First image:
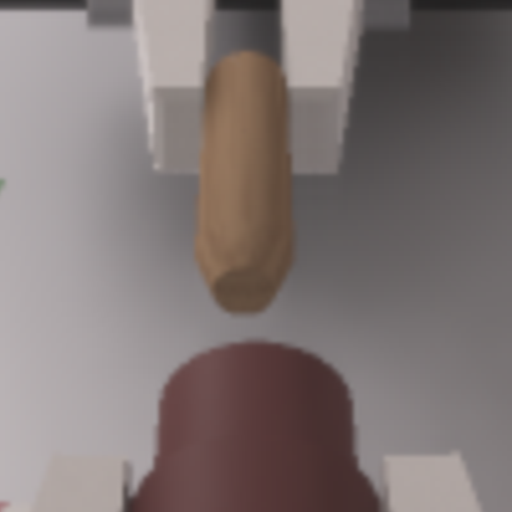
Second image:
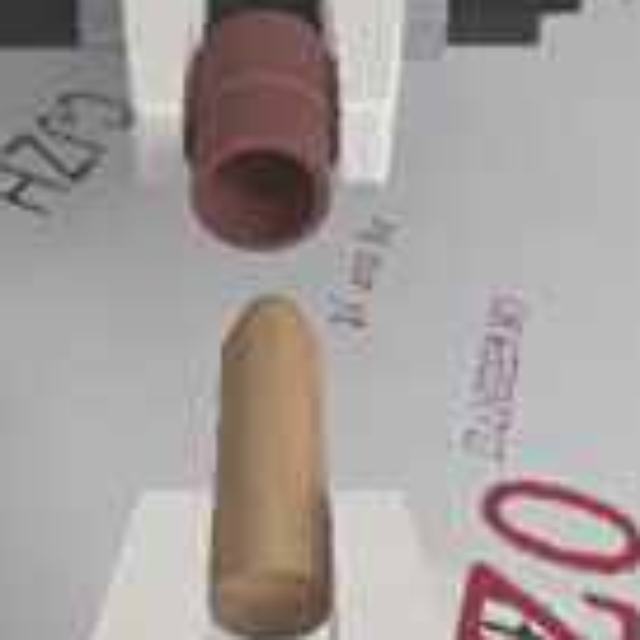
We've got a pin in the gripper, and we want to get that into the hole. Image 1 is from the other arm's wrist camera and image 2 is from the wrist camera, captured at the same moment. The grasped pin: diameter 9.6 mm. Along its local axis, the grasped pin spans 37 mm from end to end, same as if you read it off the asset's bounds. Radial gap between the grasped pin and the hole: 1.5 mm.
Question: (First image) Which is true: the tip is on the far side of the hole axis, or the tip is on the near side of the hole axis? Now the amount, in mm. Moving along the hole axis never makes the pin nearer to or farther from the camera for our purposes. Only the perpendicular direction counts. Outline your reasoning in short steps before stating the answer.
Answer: The first image: tip at [244, 292], hole at [256, 409]
The second image: tip at [271, 317], hole at [261, 197]
Let g be the gap along the axis, d the offset away from the first image's camera, and s the offset to the right in the first image
s ≈ -1.1 mm
In the first image it looks 11.0 mm out along the axis: 0.69 g - 0.72 d = 11.0
In the second image it looks 12.1 mm out along the axis: 0.54 g + 0.84 d + 0.02 s = 12.1
Solving: g = 18.6 mm, d = 2.5 mm
Answer: far side, 2.5 mm
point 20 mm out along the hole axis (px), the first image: [256, 260]
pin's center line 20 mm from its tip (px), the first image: [245, 172]
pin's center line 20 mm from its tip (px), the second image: [271, 455]
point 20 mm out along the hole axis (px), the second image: [260, 306]
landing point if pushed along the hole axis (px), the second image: [271, 215]
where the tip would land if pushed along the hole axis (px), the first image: [242, 431]
